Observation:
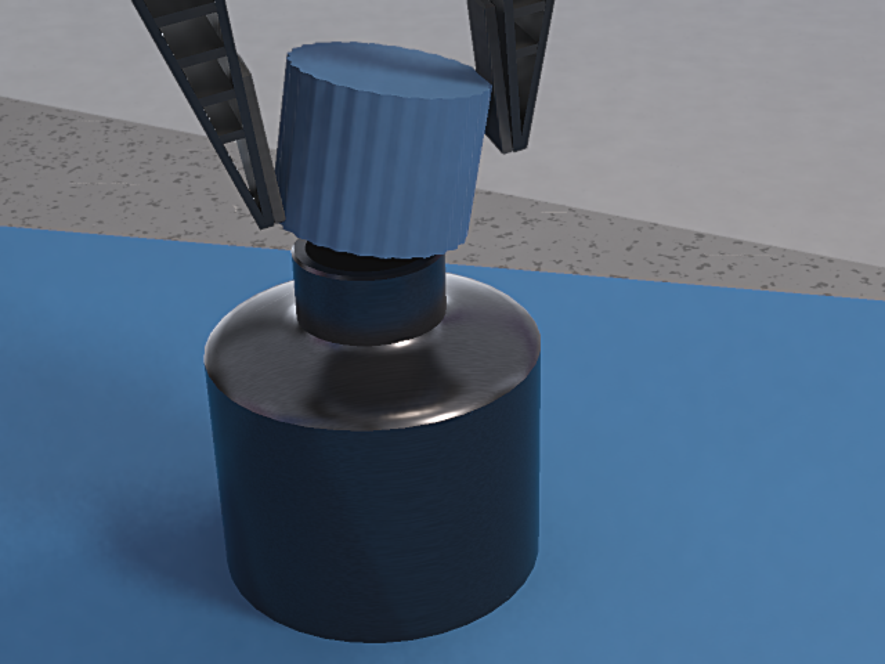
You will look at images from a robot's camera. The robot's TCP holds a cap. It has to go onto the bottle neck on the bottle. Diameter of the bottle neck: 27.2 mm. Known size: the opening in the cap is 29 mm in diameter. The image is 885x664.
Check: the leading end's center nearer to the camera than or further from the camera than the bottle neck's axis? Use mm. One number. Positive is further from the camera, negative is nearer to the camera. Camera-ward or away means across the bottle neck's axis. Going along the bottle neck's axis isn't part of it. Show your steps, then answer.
Leading end at [369, 220], bottle neck at [368, 244]
Gap along the axis ≈ 5.3 mm
Pushed straight on, it lands at [370, 248]
Its miss has a component of 3.9 px nearer to the camera
Scale that way ≈ 2.36 px/mm
Offset = 3.9 / 2.36 = 1.7 mm
=> -1.7

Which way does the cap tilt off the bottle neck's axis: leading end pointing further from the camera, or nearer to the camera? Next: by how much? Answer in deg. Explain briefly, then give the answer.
Leading end at [369, 220]
20 mm back along its center line: [384, 109]
If it were straight, that would be at [363, 110]
The difference has a component of 2.3 px further from the camera
At about 1.98 px/mm, that's 2.3 / 1.98 = 1.2 mm
Its back end leans asin(1.2 / 20) = 3° that way, so its leading end points nearer to the camera
=> Nearer, 3°

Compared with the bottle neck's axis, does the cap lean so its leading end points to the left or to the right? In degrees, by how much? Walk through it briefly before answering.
Leading end at [369, 220]
20 mm back along its center line: [384, 109]
If it were straight, that would be at [363, 110]
The difference has a component of 20.7 px to the right
At about 5.96 px/mm, that's 20.7 / 5.96 = 3.5 mm
Its back end leans asin(3.5 / 20) = 10° that way, so its leading end points to the left
=> Left, 10°
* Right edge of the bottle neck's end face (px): [441, 240]
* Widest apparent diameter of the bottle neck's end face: 148 px
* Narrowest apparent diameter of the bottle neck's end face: 61 px
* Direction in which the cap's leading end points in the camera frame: [-0.15, 0.90, 0.40]
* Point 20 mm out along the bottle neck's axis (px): [362, 137]
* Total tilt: 11°
